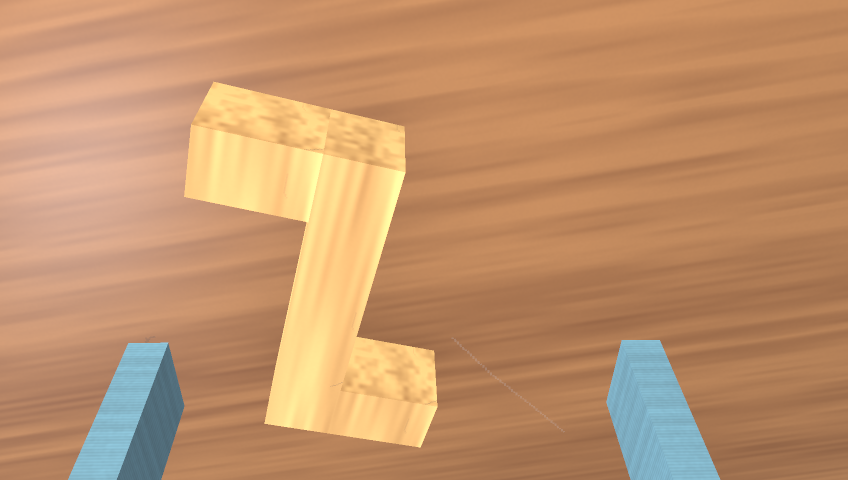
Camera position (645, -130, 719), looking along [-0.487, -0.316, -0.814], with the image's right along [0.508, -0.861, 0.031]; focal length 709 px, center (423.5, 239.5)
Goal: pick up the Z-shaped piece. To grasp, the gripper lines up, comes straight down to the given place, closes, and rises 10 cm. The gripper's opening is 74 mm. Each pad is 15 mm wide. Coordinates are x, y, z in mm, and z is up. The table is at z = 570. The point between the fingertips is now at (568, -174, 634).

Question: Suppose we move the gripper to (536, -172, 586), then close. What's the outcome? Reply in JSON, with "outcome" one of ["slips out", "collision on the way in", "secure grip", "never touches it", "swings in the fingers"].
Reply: {"outcome": "secure grip"}
